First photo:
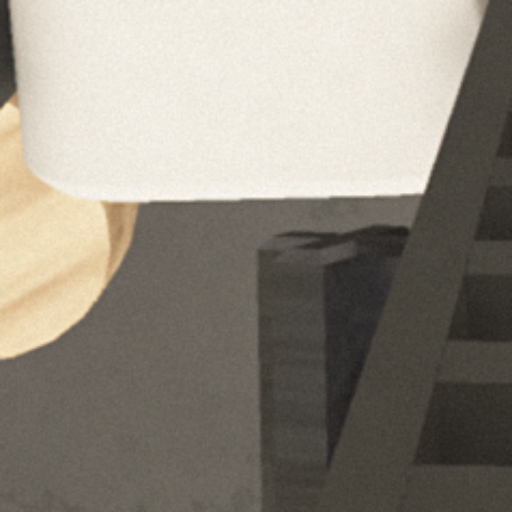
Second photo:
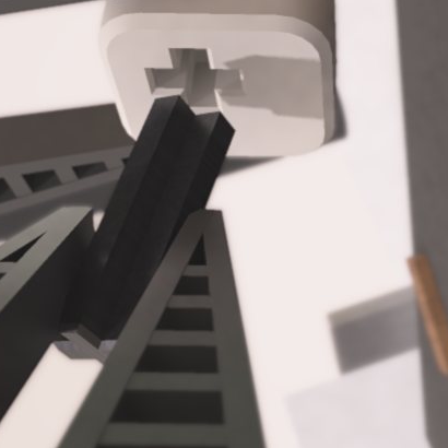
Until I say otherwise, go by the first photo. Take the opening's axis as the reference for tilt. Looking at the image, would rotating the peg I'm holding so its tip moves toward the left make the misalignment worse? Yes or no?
No

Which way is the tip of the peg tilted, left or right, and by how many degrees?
Right, 2 degrees

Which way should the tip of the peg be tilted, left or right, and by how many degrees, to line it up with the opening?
Left, 2 degrees

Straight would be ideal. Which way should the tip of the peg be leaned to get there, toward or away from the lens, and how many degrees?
Toward the lens, 12°
